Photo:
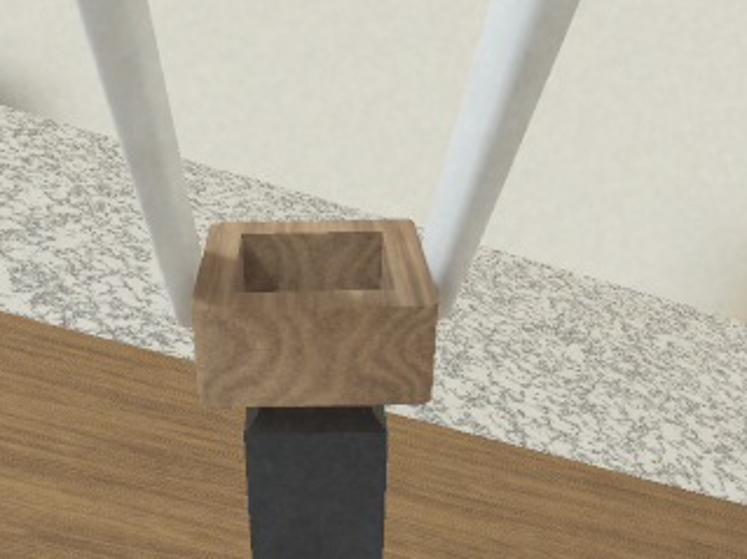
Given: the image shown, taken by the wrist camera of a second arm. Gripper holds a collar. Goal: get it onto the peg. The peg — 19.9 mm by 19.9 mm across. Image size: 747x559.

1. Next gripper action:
It's lined up and straight, so push it straight on.
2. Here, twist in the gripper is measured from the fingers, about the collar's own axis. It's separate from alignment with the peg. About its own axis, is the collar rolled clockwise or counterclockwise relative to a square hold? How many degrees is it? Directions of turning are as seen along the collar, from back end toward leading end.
clockwise, 2°
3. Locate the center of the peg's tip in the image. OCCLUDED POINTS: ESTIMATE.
(314, 384)
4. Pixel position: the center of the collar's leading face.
(313, 351)
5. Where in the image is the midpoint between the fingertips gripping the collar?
(312, 288)
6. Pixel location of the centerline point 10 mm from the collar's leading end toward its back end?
(313, 287)
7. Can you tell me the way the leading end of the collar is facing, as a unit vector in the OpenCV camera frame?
[0.03, 0.85, 0.53]
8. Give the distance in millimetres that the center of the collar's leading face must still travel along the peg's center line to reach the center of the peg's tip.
5.5 mm
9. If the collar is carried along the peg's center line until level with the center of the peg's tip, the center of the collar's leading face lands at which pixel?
(314, 385)
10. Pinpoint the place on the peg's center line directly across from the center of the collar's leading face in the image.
(314, 351)
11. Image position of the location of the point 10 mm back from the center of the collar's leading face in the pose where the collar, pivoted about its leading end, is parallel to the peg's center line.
(313, 287)
